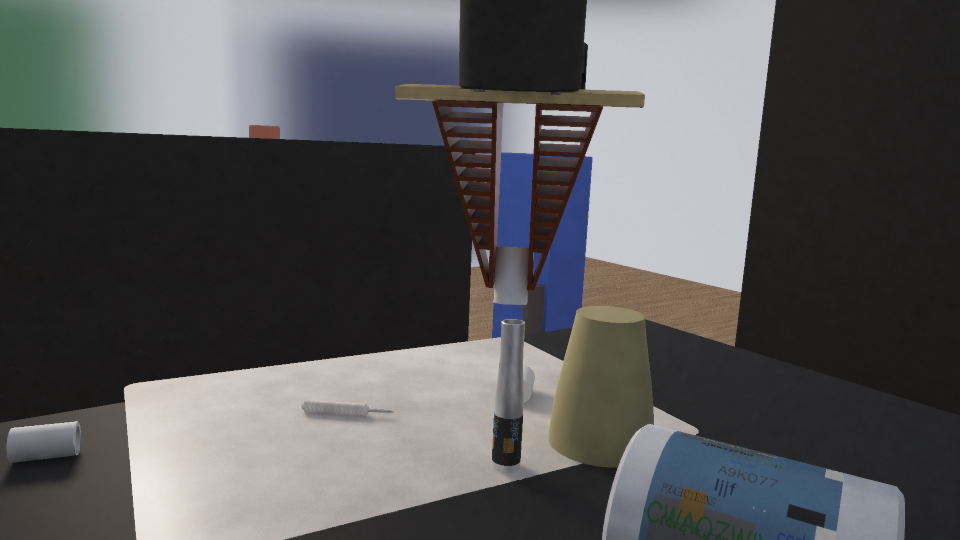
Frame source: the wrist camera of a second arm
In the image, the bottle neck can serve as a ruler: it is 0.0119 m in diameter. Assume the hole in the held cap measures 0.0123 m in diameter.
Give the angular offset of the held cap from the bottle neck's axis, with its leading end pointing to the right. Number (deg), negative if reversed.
0
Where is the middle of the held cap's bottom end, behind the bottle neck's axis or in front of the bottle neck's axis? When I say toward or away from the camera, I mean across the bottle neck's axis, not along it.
behind
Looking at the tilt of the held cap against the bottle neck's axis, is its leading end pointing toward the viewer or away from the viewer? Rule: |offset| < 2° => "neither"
toward
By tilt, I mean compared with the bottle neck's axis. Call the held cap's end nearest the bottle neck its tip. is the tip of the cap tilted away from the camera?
no
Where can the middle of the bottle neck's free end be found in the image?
[513, 321]
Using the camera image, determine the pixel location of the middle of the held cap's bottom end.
[510, 303]
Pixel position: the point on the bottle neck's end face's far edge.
[513, 318]
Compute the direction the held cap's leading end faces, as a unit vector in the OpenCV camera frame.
[-0.05, 1.00, 0.02]
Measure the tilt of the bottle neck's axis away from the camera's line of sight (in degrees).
75
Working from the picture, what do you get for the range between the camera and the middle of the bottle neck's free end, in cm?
33.3 cm
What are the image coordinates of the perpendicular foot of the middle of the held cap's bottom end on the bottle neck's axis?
[514, 305]
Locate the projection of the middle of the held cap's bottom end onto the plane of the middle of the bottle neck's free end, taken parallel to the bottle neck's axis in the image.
[509, 320]
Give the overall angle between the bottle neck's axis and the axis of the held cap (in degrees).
10
